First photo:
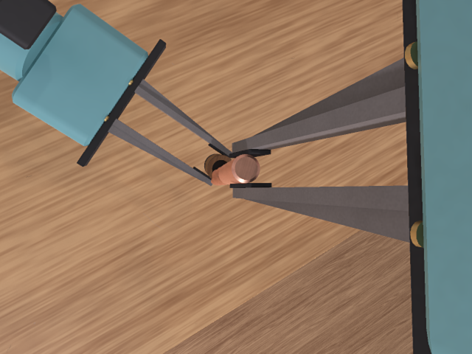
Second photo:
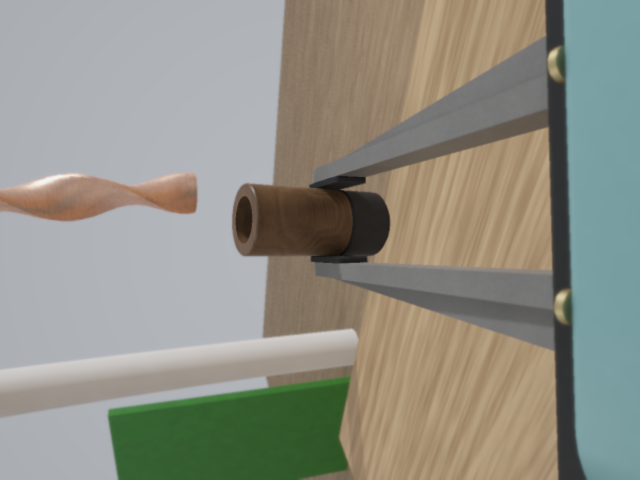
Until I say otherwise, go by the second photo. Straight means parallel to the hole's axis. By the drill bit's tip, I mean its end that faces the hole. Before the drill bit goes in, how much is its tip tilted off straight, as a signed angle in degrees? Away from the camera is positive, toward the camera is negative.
+4°
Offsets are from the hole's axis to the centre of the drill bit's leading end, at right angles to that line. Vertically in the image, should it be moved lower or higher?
Lower
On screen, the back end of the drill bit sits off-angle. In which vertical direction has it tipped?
Down
